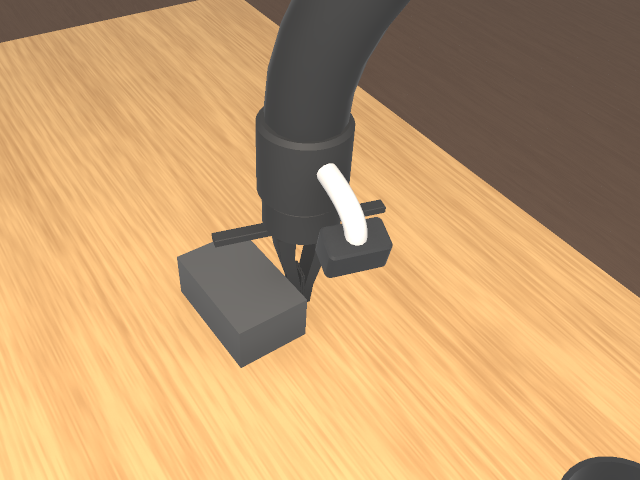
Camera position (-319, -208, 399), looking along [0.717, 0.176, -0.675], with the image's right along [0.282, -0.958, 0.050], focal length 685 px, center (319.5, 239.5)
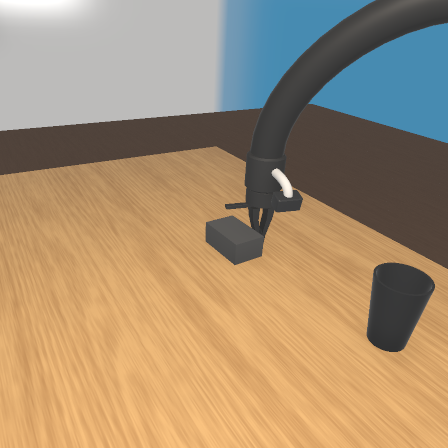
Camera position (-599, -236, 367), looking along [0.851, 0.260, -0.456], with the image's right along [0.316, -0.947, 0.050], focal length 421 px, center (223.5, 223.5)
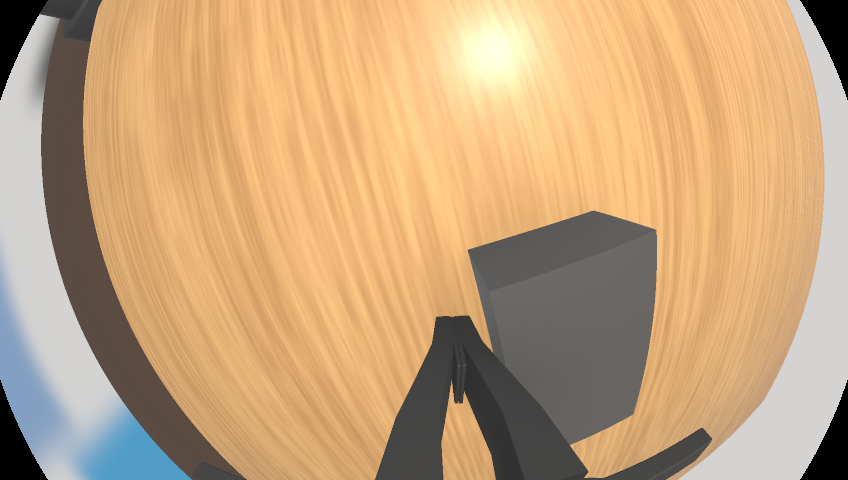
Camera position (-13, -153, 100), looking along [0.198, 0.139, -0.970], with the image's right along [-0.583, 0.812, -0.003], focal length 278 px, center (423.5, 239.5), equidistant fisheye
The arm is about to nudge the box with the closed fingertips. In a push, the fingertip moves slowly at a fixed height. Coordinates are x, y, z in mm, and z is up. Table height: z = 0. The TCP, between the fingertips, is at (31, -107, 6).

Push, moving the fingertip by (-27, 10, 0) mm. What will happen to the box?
It slides, and turns clockwise by about 25° (seen from above).

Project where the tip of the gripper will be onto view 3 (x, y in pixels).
(514, 295)

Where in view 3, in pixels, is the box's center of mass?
(567, 346)

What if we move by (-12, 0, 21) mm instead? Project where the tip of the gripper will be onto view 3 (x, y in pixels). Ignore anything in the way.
(481, 343)

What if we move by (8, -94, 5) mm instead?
(240, 220)

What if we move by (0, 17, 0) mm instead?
(482, 352)
